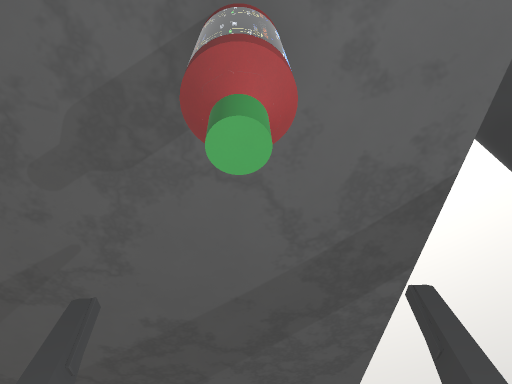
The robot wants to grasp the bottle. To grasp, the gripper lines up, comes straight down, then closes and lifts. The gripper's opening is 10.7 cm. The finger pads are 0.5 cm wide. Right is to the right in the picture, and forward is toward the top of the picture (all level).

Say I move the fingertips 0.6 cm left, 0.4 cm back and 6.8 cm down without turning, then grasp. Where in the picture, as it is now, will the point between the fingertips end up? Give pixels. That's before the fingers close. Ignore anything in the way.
(238, 189)

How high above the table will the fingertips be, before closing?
13.5 cm

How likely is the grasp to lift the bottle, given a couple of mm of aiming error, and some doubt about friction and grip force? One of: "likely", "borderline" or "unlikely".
unlikely

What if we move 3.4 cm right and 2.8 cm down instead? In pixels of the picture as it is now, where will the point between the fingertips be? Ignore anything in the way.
(334, 237)

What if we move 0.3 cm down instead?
(253, 289)

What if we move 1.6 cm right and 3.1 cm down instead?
(289, 233)

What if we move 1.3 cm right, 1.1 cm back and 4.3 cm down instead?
(278, 232)
